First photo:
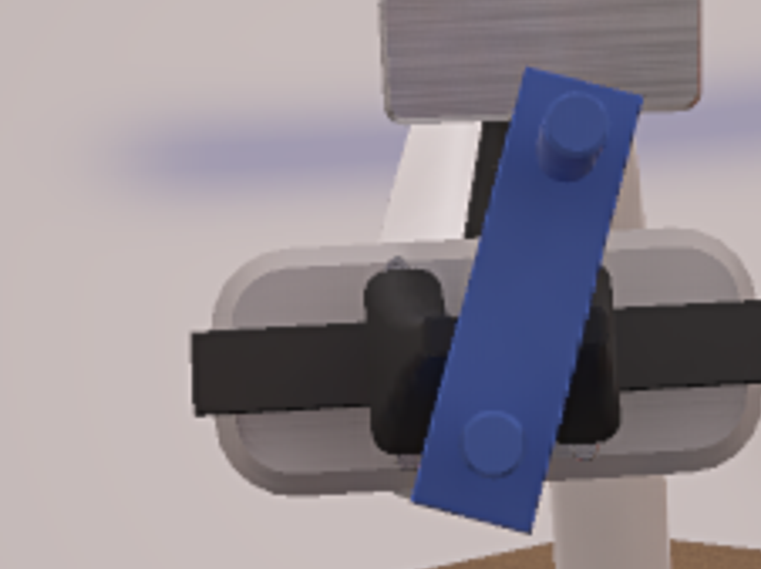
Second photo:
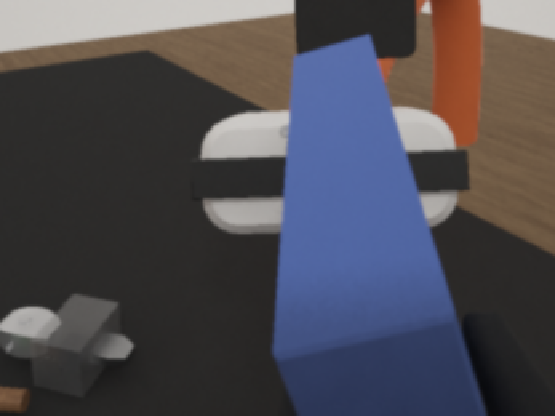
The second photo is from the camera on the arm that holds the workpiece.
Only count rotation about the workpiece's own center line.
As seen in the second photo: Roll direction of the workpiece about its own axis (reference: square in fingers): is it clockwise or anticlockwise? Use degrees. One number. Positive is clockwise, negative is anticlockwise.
-18

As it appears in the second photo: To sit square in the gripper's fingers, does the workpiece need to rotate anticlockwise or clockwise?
Clockwise

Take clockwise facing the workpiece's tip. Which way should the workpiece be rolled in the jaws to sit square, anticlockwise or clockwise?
Anticlockwise
